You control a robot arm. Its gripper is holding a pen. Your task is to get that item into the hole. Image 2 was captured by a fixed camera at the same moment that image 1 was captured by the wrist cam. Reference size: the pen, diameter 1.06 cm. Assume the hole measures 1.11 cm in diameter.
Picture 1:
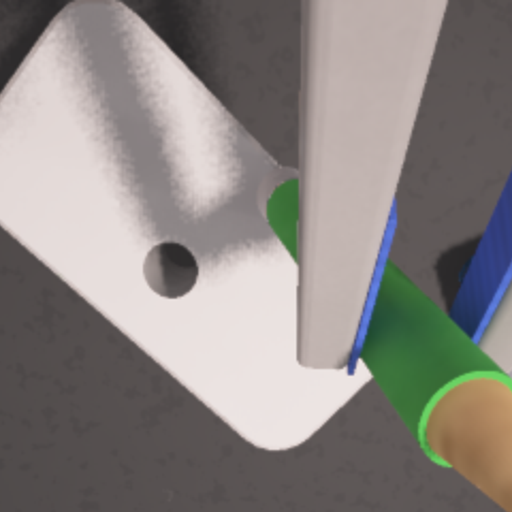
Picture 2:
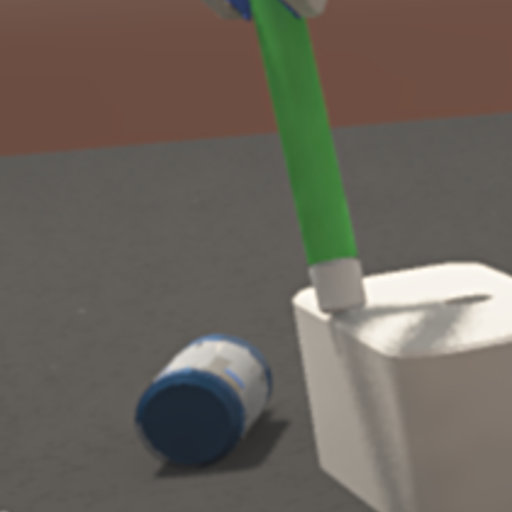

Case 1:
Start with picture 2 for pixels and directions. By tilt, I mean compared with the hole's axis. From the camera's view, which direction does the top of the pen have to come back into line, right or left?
Right
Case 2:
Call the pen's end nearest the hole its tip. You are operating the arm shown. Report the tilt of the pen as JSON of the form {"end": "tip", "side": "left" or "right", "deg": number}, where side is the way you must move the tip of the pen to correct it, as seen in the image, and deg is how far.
{"end": "tip", "side": "left", "deg": 4}
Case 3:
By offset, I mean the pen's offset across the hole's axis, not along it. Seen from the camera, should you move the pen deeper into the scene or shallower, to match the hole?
Deeper
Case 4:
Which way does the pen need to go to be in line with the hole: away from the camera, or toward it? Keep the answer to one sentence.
It needs to go away from the camera.
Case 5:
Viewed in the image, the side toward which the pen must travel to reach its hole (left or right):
Right
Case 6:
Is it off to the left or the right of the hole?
left
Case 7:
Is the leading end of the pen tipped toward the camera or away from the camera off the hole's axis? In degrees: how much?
toward, 13°
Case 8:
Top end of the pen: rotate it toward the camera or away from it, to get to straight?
Toward
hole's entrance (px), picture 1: (170, 270)
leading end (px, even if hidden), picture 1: (282, 195)
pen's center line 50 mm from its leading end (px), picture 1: (356, 283)
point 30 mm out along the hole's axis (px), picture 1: (152, 300)
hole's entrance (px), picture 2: (468, 299)
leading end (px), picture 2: (344, 310)
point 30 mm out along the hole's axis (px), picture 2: (450, 168)
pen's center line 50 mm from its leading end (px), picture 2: (294, 87)
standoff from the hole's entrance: 1.1 mm
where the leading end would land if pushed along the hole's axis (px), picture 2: (345, 315)
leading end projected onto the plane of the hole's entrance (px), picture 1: (282, 194)
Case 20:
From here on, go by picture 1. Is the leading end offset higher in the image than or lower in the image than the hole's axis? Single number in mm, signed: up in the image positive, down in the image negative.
+14.2
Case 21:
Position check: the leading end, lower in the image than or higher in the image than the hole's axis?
higher
